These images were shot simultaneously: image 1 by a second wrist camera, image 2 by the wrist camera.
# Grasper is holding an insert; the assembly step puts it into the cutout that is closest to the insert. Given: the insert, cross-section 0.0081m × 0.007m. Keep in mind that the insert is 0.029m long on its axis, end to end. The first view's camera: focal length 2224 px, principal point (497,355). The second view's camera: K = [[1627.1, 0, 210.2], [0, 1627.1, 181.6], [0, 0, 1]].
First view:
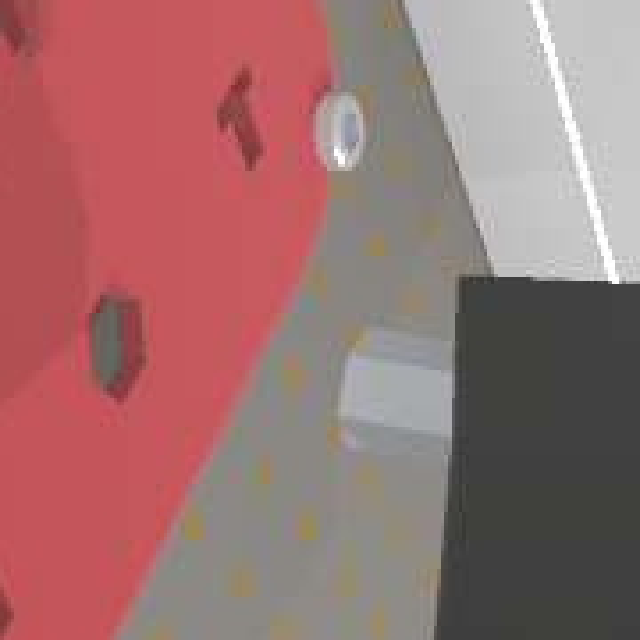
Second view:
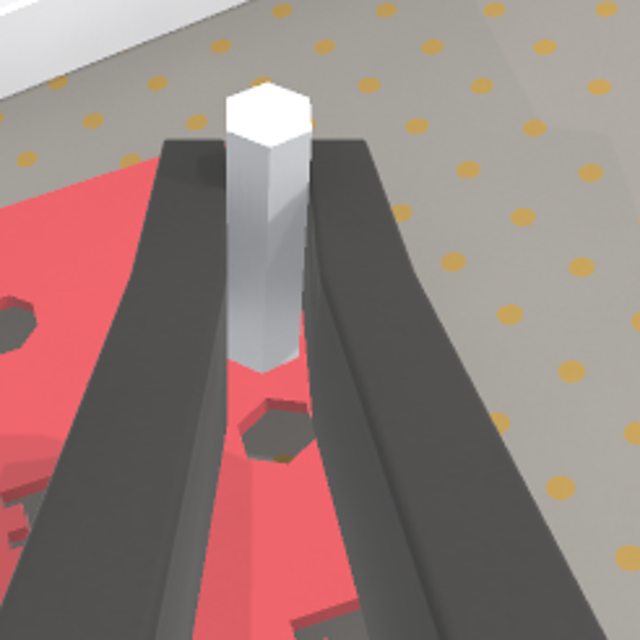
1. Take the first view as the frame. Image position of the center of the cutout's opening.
(116,341)

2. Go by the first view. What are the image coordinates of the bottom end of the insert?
(357,386)

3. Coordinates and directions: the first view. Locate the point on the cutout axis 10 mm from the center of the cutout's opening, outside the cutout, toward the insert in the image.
(244,342)

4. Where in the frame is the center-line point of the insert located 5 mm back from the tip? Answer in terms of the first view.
(428,399)

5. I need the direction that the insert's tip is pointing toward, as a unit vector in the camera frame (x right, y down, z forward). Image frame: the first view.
[-0.96, -0.17, 0.21]

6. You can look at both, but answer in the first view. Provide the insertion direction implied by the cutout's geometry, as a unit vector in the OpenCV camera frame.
[-0.94, -0.01, 0.33]

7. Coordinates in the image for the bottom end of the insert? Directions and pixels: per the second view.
(261,340)

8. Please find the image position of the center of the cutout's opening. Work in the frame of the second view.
(277,430)

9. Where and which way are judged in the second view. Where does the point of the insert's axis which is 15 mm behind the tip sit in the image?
(264,233)

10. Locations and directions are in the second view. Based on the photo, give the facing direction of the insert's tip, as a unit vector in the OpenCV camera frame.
[0.00, 0.71, 0.70]

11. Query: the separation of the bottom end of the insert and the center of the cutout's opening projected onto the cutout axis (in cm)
1.9 cm

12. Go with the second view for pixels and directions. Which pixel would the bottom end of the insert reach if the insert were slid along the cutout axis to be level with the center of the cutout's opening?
(294,452)

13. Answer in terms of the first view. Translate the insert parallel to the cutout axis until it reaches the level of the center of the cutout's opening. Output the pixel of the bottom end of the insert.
(102,383)

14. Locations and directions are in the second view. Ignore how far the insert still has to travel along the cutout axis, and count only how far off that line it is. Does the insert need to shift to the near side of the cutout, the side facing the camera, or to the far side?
far

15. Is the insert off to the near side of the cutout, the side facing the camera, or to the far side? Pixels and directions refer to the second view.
near

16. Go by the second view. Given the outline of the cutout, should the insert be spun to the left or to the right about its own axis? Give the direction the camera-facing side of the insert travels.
Right

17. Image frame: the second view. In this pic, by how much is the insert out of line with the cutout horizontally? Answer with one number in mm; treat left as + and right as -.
-1 mm

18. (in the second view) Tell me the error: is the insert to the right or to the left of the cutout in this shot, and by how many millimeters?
To the right, 1 millimeter

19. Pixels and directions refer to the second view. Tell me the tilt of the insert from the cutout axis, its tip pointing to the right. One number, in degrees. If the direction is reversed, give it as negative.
-12

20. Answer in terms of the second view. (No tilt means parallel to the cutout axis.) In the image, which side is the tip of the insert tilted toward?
Left

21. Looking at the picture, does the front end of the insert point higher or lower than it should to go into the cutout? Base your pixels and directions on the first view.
higher
